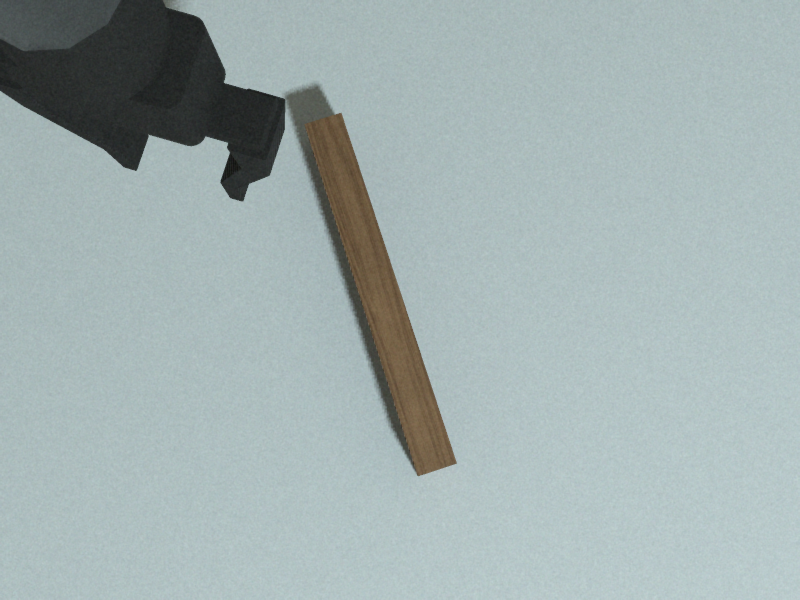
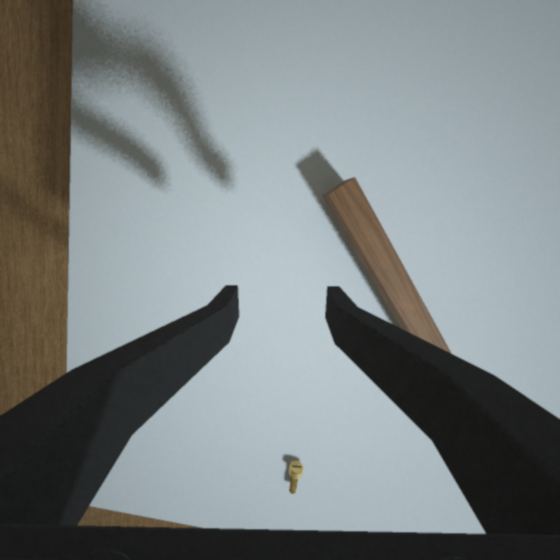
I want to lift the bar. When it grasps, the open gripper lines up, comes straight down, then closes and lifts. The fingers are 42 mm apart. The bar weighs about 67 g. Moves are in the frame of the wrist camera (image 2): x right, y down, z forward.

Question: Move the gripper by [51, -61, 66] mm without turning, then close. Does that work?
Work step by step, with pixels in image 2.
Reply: Open fingertips: [321, 211] and [378, 212]
Their height above the table: 12 mm
Way in: clear.
The fingers overlap it by 20 mm from their tips.
Width at the pads: 33 mm
Once gripped, the pads press on it head-on.
Weight: about 67 g
Center of mass: [394, 287], 70 mm horizontally from the middle of where it's gripped
The pads can hold that.
Answer: Yes.

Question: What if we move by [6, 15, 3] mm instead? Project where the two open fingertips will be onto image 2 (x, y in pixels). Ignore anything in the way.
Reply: [251, 330] and [336, 331]

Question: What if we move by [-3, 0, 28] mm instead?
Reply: [241, 297] and [312, 298]

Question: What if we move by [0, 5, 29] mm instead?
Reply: [246, 305] and [316, 306]

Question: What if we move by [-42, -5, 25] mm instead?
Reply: [172, 288] and [244, 289]

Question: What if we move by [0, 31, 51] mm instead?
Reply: [251, 340] and [312, 341]

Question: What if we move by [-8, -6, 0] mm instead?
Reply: [223, 288] and [310, 289]

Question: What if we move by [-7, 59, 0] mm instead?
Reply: [224, 423] and [311, 424]

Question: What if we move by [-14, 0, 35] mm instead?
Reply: [226, 296] and [293, 297]
